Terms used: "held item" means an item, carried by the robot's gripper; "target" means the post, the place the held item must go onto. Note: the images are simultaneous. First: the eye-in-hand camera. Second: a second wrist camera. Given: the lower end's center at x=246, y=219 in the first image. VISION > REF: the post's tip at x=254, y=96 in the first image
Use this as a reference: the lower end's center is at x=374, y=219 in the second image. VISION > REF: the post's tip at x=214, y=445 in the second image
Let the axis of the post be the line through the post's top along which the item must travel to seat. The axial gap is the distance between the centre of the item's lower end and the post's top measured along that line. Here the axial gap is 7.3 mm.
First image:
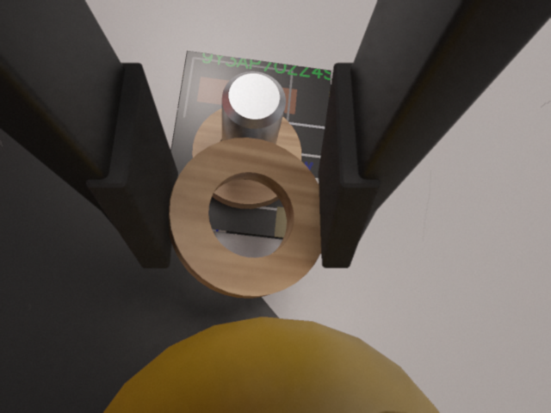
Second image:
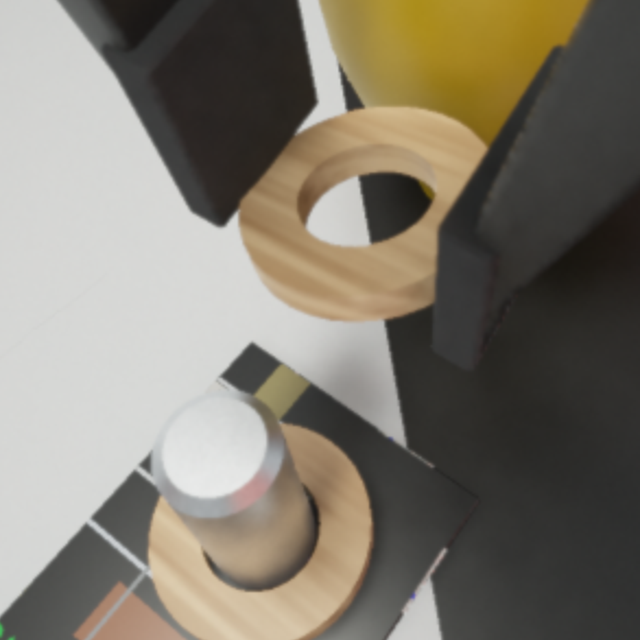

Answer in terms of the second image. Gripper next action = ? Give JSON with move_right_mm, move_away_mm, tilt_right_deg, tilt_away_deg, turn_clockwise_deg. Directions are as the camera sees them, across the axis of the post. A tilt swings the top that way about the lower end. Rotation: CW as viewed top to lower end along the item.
{"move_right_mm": -28.5, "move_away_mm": -23.4, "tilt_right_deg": 5, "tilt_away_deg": -10, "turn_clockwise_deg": 0}
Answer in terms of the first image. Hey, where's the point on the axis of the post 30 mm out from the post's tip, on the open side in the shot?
x=263, y=26
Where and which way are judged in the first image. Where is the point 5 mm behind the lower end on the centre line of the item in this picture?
x=251, y=214
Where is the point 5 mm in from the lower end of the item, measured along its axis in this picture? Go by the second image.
x=367, y=195
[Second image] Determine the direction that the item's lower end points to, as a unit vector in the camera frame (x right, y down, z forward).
[0.15, 0.68, 0.72]
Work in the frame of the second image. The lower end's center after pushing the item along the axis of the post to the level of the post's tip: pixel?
x=376, y=247
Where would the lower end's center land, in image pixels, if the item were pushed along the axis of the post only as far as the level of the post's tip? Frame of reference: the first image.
x=244, y=228
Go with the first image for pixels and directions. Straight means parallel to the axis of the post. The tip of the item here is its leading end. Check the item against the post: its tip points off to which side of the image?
Left
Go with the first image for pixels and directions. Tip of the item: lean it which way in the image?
Right
